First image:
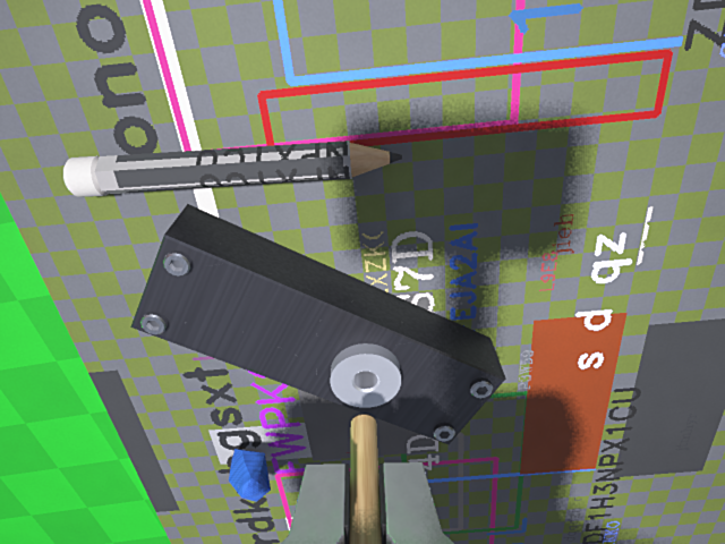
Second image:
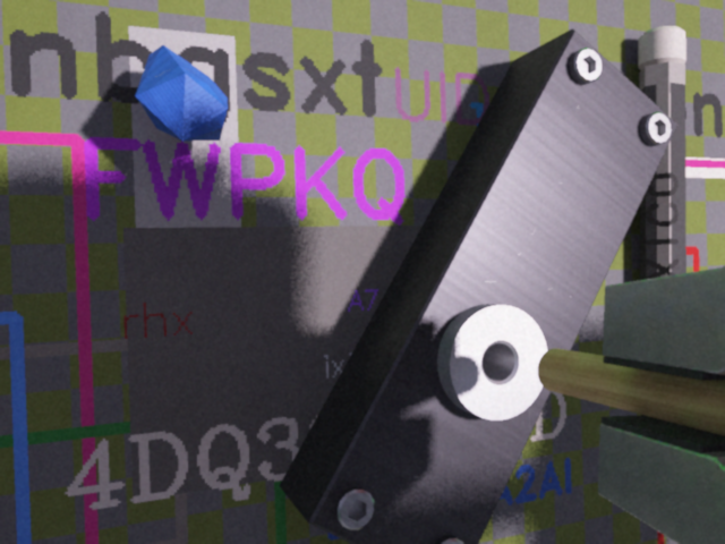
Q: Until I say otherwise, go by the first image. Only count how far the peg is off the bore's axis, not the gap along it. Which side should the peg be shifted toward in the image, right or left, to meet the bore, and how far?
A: Right, 1 mm
